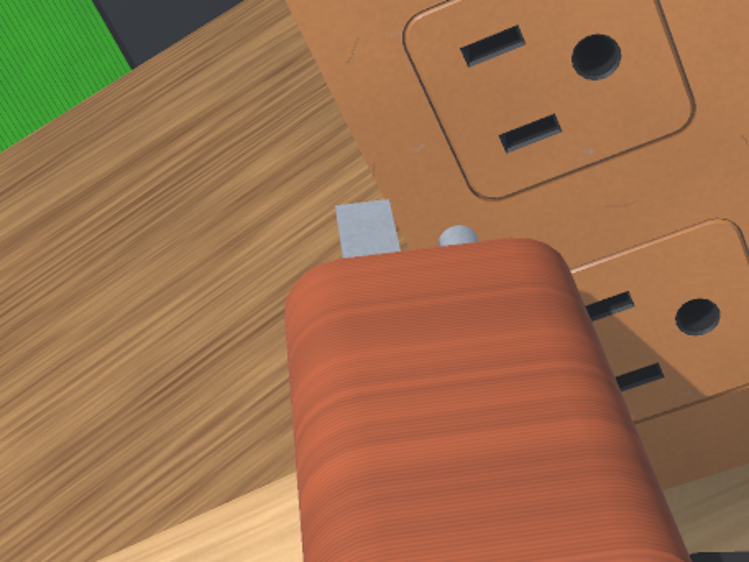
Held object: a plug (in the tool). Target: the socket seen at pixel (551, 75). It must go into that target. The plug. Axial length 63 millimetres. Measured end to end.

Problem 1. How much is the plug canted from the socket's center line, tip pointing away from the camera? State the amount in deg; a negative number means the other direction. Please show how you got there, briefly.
Tip at (408, 245)
30 mm back along its center line: (447, 411)
If it were straight, that would be at (408, 396)
The difference has a component of 20.2 px away from the camera
At about 8.16 px/mm, that's 20.2 / 8.16 = 2.5 mm
Its back end leans asin(2.5 / 30) = 5° that way, so its tip points toward the camera
=> -5
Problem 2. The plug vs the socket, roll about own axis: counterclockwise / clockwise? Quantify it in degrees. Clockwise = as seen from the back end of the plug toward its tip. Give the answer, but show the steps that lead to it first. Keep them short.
Across its tip, its midline runs from (341, 253) to (476, 237)
Matched to the socket, that would run from (347, 272) to (471, 218)
So it's rolled about 20° clockwise
=> clockwise, 20 degrees
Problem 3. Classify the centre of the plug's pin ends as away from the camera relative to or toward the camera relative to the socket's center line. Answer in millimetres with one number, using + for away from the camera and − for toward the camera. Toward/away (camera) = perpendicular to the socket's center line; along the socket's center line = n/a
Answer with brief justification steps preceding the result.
Tip at (408, 245), socket at (551, 75)
Gap along the axis ≈ 13.3 mm
Pushed straight in, it lands at (409, 194)
Its miss has a component of 102.1 px away from the camera
Scale that way ≈ 7.2 px/mm
Offset = 102.1 / 7.2 = 14.2 mm
=> +14.2
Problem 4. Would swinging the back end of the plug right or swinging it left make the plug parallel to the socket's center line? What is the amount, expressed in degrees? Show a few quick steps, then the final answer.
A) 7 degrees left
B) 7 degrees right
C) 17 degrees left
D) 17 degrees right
Tip at (408, 245)
30 mm back along its center line: (447, 411)
If it were straight, that would be at (408, 396)
The difference has a component of 36.7 px right
At about 10.04 px/mm, that's 36.7 / 10.04 = 3.7 mm
Its back end leans asin(3.7 / 30) = 7° that way, so its tip points left
=> A
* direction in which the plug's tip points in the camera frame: [-0.11, -0.52, 0.84]
